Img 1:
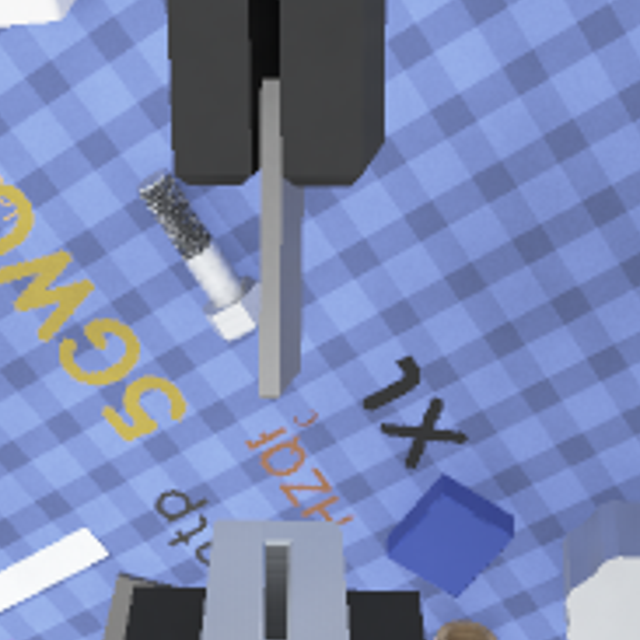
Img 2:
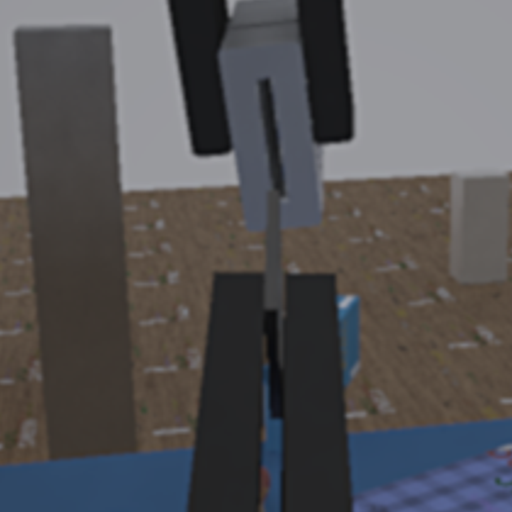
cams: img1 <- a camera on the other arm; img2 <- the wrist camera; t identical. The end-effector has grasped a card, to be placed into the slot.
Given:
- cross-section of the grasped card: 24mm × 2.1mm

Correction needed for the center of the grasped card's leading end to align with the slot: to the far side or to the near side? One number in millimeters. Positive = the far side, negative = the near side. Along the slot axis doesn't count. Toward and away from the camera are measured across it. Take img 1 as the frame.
-13
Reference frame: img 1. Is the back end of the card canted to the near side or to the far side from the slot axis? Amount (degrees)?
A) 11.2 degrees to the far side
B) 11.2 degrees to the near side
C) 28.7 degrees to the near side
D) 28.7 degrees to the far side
A
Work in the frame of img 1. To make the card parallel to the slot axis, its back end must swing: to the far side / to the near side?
Near side
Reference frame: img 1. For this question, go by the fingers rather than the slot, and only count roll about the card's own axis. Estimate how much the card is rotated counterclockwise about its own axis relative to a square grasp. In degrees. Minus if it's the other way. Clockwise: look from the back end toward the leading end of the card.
2.6
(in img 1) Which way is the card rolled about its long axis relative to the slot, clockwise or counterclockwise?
Clockwise
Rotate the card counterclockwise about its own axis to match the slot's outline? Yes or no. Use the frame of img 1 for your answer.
Yes
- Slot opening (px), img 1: [276, 587]
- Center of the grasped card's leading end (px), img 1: [281, 384]
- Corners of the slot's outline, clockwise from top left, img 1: [266, 541], [288, 542], [287, 639], [263, 638]
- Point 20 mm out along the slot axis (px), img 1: [279, 414]
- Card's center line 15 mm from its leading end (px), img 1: [282, 247]
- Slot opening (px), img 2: [272, 141]
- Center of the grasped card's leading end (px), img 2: [275, 244]
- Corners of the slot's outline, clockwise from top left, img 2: [256, 80], [270, 78], [286, 198], [274, 200]
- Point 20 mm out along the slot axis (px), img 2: [266, 182]
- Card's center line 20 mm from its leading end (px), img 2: [274, 316]
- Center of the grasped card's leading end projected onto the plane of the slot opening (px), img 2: [280, 201]
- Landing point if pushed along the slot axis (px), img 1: [278, 540]
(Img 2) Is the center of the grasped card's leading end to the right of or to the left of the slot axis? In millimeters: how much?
3 mm right
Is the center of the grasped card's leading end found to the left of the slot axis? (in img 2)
No
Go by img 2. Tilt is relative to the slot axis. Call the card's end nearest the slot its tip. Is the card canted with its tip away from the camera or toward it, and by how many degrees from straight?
Tip toward the camera, 10.8°
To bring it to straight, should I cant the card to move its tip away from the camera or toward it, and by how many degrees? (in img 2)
Tip away from the camera, 10.8°
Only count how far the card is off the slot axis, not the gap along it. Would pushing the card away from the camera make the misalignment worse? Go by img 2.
Yes
